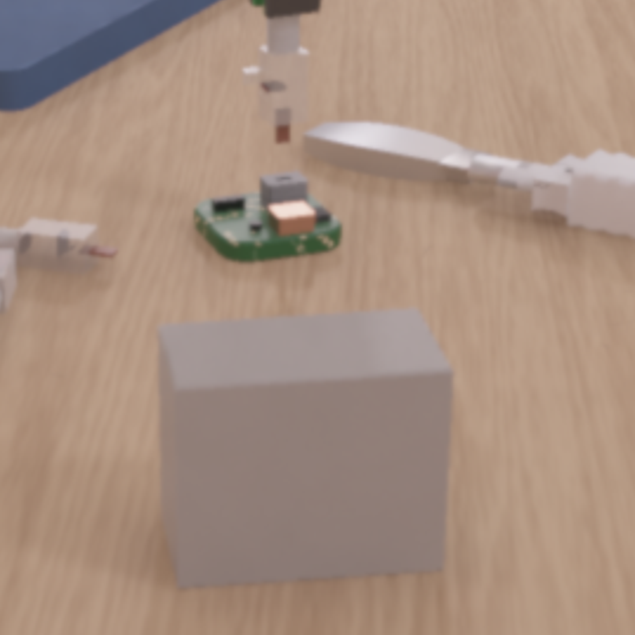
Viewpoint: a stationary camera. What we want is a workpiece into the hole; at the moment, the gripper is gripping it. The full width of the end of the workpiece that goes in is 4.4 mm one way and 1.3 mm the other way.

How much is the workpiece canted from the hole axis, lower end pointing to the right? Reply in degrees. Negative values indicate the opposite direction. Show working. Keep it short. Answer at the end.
Lower end at (282, 142)
30 mm back along its center line: (283, 39)
If it were straight, that would be at (283, 39)
The difference has a component of 0.1 px to the right
At about 3.62 px/mm, that's 0.1 / 3.62 = 0.0 mm
Its back end leans asin(0.0 / 30) = 0° that way
Answer: 0
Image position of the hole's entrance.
(283, 178)
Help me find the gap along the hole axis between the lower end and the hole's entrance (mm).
10.4 mm
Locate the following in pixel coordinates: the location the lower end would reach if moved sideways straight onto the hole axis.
(284, 143)
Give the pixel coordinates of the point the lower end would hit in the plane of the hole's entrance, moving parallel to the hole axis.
(282, 177)
